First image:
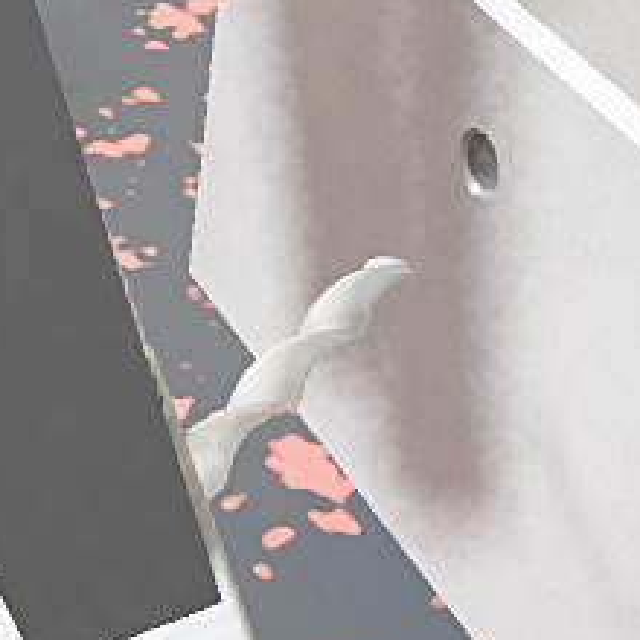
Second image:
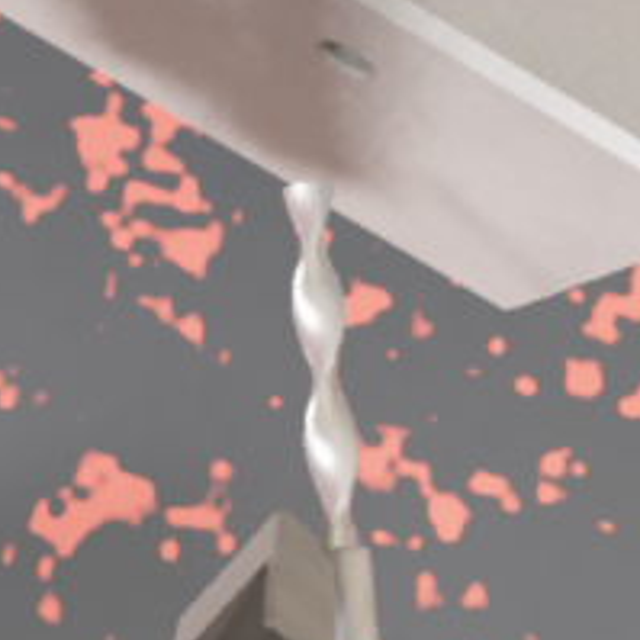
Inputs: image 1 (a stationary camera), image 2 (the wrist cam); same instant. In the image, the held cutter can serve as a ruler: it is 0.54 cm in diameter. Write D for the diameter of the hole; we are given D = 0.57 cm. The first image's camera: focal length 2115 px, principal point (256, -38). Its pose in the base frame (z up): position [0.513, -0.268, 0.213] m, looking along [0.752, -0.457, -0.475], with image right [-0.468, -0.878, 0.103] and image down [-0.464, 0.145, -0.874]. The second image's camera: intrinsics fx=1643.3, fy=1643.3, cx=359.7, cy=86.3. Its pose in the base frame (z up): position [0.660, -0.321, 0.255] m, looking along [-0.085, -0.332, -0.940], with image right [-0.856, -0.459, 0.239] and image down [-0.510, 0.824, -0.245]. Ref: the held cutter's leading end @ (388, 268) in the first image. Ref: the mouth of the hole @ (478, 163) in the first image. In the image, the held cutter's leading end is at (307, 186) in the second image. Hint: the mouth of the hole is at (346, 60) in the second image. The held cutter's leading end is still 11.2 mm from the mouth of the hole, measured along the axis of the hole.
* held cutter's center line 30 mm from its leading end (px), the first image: (237, 424)
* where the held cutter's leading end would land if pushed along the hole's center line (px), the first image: (486, 244)
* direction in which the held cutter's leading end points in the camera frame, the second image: [-0.10, -0.95, 0.30]
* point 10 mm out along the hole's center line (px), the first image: (391, 183)
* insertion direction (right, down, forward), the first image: [0.88, -0.14, 0.46]
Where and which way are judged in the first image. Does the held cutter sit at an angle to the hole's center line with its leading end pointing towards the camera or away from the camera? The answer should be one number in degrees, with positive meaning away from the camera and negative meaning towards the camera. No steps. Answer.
+29
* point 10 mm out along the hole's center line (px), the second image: (299, 143)
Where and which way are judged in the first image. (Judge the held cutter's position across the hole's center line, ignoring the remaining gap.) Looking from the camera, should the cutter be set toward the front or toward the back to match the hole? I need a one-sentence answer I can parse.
It should be set toward the front.
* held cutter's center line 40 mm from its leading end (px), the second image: (345, 592)
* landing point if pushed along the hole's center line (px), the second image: (358, 95)
